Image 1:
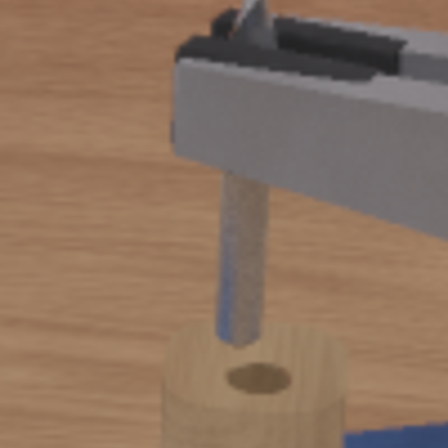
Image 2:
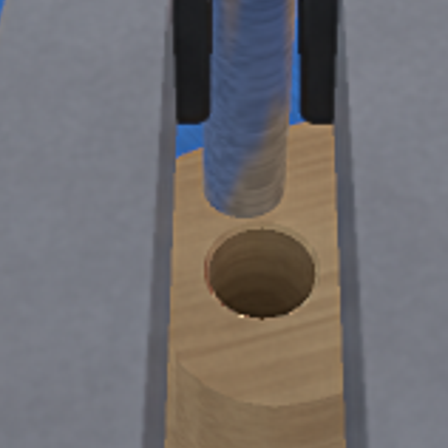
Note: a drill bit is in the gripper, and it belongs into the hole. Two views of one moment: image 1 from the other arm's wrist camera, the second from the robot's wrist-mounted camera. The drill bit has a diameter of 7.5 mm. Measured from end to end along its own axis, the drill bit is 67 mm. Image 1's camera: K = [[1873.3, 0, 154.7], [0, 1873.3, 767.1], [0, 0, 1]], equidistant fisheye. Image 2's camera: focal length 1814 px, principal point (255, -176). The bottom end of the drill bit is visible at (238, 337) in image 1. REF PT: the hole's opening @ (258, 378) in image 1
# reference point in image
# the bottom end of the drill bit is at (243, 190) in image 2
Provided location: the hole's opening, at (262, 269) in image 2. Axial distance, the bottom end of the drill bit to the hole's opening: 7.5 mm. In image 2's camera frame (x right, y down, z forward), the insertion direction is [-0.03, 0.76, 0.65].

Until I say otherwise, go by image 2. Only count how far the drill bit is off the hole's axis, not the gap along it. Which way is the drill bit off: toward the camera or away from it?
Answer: Away from the camera, 3 mm.
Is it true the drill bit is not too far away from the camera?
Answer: No
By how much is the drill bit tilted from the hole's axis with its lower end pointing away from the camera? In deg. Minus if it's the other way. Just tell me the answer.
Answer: 0
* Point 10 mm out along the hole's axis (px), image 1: (261, 322)
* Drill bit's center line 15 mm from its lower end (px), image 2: (247, 78)
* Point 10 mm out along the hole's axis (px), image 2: (265, 201)
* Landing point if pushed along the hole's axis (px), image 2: (241, 241)
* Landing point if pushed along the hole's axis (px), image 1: (235, 379)
